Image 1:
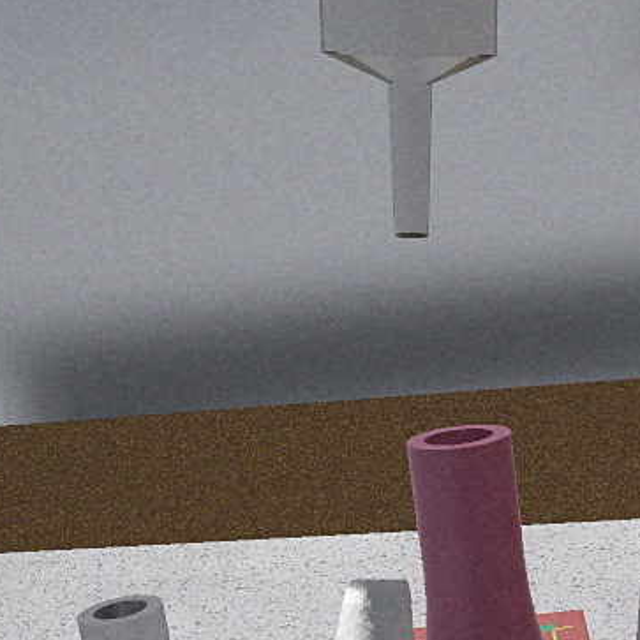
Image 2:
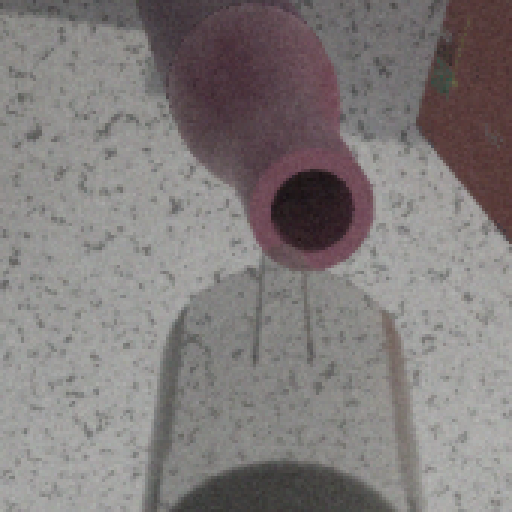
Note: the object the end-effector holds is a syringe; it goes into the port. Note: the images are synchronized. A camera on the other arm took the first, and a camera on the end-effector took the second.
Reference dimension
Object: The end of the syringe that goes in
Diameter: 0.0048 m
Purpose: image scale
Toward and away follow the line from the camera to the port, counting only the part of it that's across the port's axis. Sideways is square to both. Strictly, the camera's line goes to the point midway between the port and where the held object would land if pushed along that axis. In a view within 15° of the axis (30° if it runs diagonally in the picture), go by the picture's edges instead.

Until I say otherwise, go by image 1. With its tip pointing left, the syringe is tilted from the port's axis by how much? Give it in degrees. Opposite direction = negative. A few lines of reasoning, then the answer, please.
Tip at (411, 235)
20 mm back along its center line: (409, 47)
If it were straight, that would be at (387, 48)
The difference has a component of 21.5 px right
At about 9.31 px/mm, that's 21.5 / 9.31 = 2.3 mm
Its rear end leans asin(2.3 / 20) = 7° that way, so its tip points left
Answer: +7
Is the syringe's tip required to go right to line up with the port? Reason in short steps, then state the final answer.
Tip at (411, 235), port at (458, 436)
Gap along the axis ≈ 25.3 mm
Pushed straight in, it lands at (438, 452)
Its miss has a component of 21.7 px left
Scale that way ≈ 8.27 px/mm
Offset = 21.7 / 8.27 = 2.6 mm
Answer: yes
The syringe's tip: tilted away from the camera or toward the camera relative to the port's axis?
away
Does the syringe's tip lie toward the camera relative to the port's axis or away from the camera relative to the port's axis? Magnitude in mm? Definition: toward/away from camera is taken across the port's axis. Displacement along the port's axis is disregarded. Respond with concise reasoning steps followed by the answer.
Image 1: tip at (411, 235), port at (458, 436)
Image 2: tip at (283, 264), port at (312, 211)
Let g be the gap along the axis, d the offset away from image 1's camera, and s the offset to the right in image 1
s ≈ -2.6 mm
In image 1 it looks 23.1 mm out along the axis: 0.98 g + 0.21 d = 23.1
In image 2 it looks -4.4 mm across the axis (right is positive): 0.8 d - 0.6 s = -4.4
Solving: g = 25.2 mm, d = -7.5 mm
Answer: 7.5 mm toward
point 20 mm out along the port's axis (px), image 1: (439, 274)
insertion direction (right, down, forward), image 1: [0.10, 0.96, 0.24]
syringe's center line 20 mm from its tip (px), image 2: (283, 381)
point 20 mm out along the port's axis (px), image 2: (349, 281)
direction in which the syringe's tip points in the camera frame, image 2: [0.00, -0.59, 0.81]
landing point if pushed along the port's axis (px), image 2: (245, 176)
